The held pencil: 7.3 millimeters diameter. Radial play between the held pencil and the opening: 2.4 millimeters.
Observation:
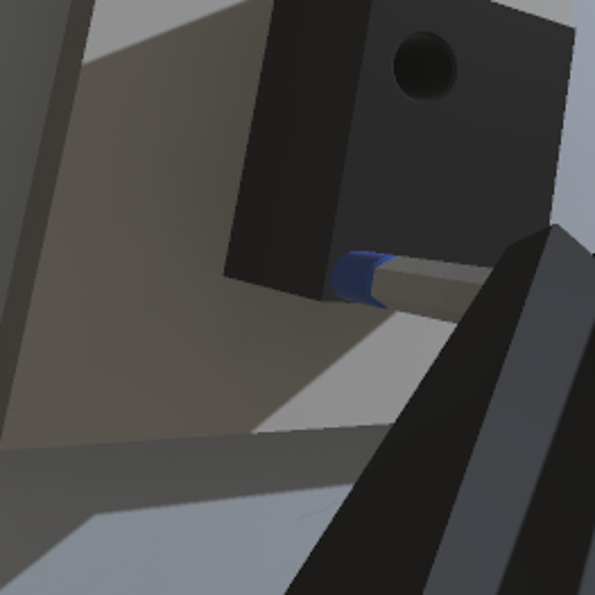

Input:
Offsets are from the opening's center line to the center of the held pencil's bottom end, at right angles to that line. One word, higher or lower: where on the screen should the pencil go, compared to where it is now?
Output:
higher
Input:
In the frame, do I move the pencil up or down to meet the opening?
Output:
up
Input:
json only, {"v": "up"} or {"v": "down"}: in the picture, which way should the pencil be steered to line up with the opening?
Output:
{"v": "up"}
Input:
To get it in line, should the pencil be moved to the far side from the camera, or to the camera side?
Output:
To the far side from the camera, 24.0 mm.
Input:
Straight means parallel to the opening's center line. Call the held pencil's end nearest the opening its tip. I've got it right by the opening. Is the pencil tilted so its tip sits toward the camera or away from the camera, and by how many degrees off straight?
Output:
Tip away from the camera, 2°
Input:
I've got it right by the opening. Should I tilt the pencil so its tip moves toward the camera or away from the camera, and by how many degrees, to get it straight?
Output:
Tip toward the camera, 2°
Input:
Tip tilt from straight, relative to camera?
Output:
2° away from the camera.
